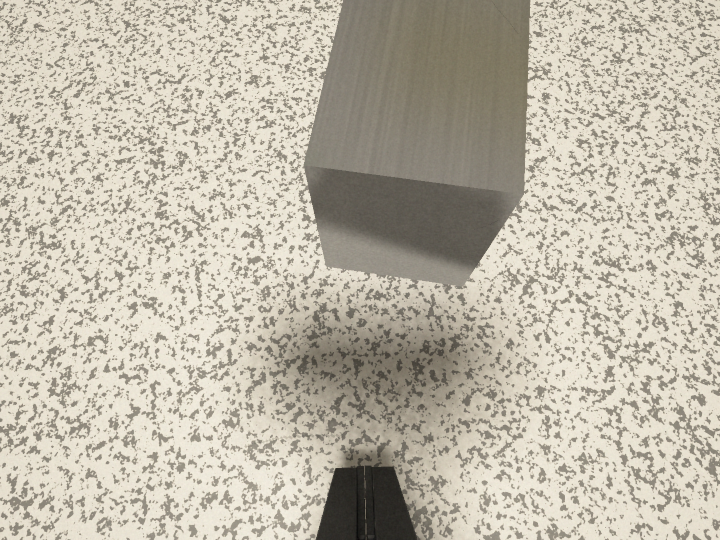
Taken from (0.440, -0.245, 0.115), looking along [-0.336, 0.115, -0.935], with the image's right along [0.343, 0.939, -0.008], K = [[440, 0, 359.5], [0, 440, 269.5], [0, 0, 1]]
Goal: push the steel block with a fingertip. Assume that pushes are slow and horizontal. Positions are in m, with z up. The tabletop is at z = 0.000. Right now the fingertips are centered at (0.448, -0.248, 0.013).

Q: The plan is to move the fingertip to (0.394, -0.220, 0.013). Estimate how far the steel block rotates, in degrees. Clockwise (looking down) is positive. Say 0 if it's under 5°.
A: 0

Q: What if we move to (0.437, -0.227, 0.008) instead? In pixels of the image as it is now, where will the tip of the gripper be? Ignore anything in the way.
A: (433, 394)

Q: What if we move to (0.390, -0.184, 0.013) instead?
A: (511, 168)

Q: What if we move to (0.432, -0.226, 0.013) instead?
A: (431, 370)
